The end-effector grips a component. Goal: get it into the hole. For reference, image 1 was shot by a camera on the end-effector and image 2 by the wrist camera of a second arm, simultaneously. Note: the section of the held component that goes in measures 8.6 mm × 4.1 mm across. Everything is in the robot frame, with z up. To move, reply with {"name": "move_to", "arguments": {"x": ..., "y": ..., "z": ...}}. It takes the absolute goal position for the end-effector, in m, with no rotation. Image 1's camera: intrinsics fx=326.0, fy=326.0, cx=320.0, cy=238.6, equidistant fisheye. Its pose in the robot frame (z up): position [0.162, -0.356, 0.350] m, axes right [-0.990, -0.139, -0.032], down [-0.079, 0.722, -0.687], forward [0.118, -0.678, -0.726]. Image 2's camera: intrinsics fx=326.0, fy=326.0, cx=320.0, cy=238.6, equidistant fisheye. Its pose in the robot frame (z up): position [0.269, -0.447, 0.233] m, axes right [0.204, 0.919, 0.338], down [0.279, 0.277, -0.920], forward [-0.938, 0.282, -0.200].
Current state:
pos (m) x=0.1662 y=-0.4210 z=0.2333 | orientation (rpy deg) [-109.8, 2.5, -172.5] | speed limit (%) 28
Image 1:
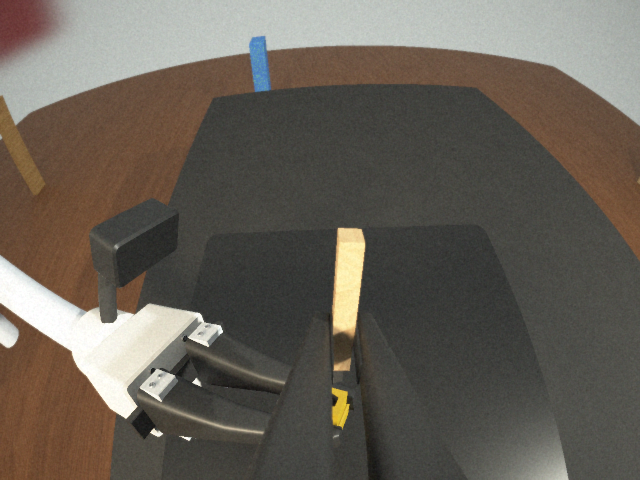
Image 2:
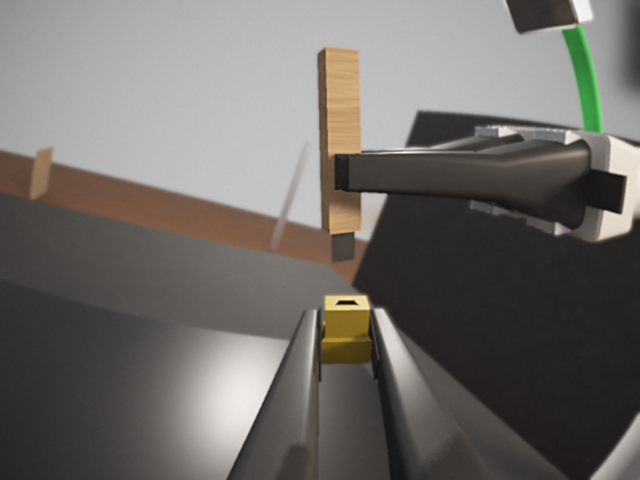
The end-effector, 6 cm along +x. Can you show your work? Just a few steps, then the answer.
Now at x=0.1662 y=-0.4210 z=0.2333
Move by x=0.0600 y=0.0000 z=0.0000
x: 0.1662 + 0.0600 = 0.2262
y: -0.4210 + 0.0000 = -0.4210
z: 0.2333 + 0.0000 = 0.2333
Answer: {"name": "move_to", "arguments": {"x": 0.2262, "y": -0.4210, "z": 0.2333}}

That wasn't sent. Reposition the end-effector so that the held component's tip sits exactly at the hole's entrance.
{"name": "move_to", "arguments": {"x": 0.1675, "y": -0.4132, "z": 0.2185}}
